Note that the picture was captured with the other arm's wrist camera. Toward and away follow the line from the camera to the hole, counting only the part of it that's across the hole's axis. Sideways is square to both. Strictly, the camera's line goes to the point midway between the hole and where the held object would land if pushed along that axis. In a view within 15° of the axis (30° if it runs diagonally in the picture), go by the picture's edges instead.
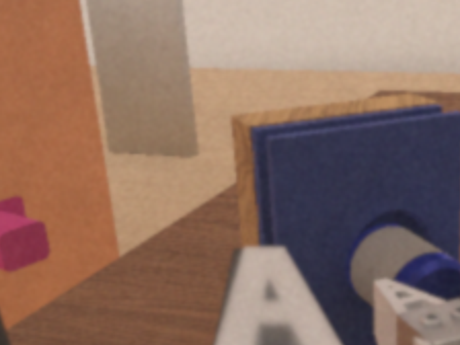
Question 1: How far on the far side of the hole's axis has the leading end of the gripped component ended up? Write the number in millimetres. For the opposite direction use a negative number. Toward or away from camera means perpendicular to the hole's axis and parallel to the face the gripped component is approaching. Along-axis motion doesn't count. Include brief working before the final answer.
Leading end at [378, 259], hole at [392, 253]
Gap along the axis ≈ 0.1 mm
Pushed straight in, it lands at [378, 259]
Its miss has a component of 7.8 px nearer to the camera
Scale that way ≈ 2.44 px/mm
Offset = 7.8 / 2.44 = 3.2 mm
Final answer: -3.2
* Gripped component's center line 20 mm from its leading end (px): [408, 280]
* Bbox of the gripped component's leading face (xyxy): [348, 227, 407, 290]
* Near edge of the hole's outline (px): [364, 233]
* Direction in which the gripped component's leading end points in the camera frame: [-0.42, -0.34, 0.84]
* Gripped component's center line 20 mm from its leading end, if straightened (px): [408, 280]
